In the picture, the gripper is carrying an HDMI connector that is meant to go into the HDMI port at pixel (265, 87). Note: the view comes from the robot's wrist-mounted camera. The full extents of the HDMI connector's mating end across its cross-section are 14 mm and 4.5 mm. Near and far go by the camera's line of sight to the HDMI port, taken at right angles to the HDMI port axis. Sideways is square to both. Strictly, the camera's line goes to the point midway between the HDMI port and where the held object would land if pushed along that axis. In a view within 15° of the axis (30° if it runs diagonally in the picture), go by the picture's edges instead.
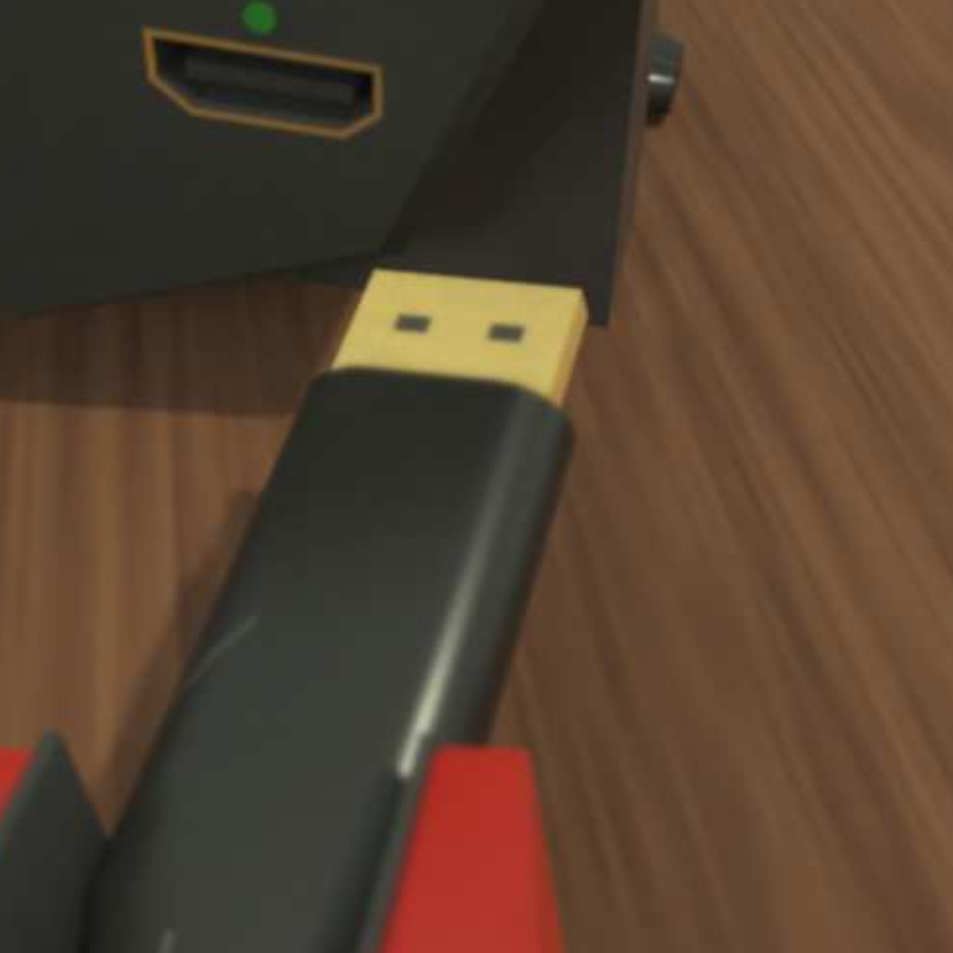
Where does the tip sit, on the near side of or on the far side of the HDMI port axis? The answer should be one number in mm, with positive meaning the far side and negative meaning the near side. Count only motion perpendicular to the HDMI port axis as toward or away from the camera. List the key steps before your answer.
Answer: Tip at [485, 298], HDMI port at [265, 87]
Gap along the axis ≈ 10.0 mm
Pushed straight in, it lands at [514, 215]
Its miss has a component of 6.6 px to the far side
Scale that way ≈ 11.59 px/mm
Offset = 6.6 / 11.59 = 0.6 mm
=> 0.6
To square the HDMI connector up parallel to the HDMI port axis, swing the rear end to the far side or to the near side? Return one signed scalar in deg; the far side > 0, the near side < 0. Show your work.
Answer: If it were straight, the HDMI connector would be seen about 40° from end-on
It's seen about 55° from end-on
Its rear end leans 55 - 40 = 15° to the far side, so its tip points to the near side
=> -15
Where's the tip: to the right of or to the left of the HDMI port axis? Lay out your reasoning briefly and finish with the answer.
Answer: Tip at [485, 298], HDMI port at [265, 87]
Gap along the axis ≈ 10.0 mm
Pushed straight in, it lands at [514, 215]
Its miss has a component of 279.3 px right
Scale that way ≈ 14.94 px/mm
Offset = 279.3 / 14.94 = 18.7 mm
=> right
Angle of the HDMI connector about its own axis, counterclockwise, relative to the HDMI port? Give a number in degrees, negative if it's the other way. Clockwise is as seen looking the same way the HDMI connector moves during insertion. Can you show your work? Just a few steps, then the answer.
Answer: Across its tip, its midline runs from [384, 289] to [587, 308]
Matched to the HDMI port, that would run from [381, 277] to [588, 320]
So it's rolled about 10° counterclockwise
=> 10
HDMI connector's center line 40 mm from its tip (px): [258, 920]
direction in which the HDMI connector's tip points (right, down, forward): [0.14, -0.77, 0.62]
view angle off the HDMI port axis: 36°
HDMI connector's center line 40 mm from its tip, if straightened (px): [297, 838]
